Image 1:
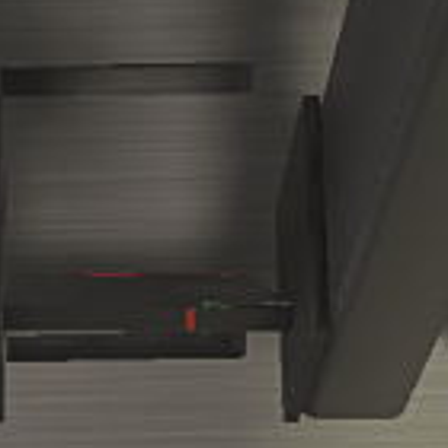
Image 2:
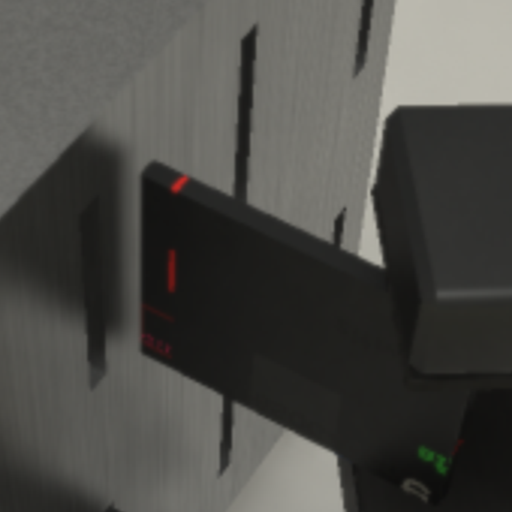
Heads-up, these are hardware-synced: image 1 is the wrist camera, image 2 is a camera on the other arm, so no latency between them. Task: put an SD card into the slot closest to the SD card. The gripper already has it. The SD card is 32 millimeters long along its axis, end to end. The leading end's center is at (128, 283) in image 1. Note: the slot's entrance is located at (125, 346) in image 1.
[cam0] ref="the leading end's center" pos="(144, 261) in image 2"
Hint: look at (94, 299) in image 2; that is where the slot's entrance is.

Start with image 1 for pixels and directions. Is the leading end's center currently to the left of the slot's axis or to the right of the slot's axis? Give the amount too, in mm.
right, 0.1 mm

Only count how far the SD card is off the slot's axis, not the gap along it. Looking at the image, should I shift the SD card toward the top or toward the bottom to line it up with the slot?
Shift it toward the bottom of the image.
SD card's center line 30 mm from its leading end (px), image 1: (146, 316)
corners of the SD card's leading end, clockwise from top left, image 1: (9, 272), (248, 272), (247, 294), (9, 294)
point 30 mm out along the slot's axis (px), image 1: (142, 391)
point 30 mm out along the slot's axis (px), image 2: (396, 454)
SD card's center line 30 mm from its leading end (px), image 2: (443, 409)
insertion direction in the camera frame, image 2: [-0.84, -0.43, 0.32]
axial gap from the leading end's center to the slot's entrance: 1.1 mm
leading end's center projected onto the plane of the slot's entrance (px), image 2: (134, 255)
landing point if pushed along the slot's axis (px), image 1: (128, 282)
